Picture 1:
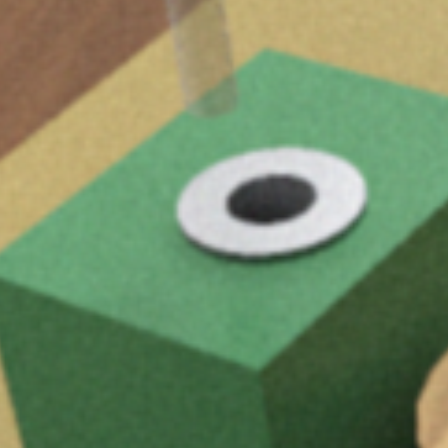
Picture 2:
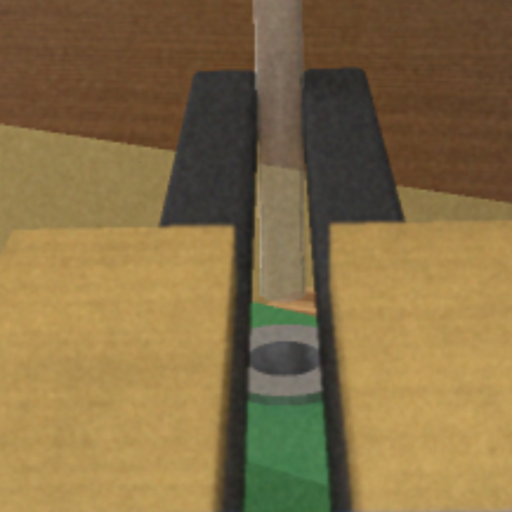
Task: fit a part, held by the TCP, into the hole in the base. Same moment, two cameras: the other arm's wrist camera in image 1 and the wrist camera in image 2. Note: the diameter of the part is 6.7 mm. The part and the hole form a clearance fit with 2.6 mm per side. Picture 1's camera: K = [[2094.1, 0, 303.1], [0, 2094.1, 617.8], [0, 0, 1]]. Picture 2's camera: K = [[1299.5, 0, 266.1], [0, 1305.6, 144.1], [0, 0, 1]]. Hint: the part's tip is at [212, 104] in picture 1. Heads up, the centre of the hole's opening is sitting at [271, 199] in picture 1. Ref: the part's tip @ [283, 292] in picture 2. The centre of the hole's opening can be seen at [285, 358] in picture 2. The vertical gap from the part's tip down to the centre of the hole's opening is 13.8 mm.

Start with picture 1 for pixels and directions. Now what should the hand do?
Move the part 5.6 mm to the right. Then slide it straight in.
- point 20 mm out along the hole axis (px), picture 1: [251, 56]
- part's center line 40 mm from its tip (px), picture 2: [278, 30]
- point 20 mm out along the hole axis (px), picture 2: [282, 239]
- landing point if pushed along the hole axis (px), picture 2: [284, 375]
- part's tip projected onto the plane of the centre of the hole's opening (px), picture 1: [226, 200]
